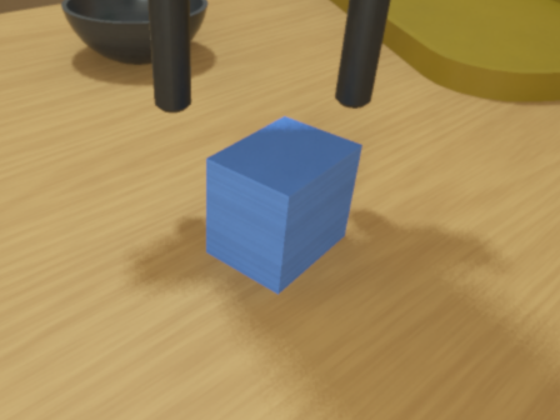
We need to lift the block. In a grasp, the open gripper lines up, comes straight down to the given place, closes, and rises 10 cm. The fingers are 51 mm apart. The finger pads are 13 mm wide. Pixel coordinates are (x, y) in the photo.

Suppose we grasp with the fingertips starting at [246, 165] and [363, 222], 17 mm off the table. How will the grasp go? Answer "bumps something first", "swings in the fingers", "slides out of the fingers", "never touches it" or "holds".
holds
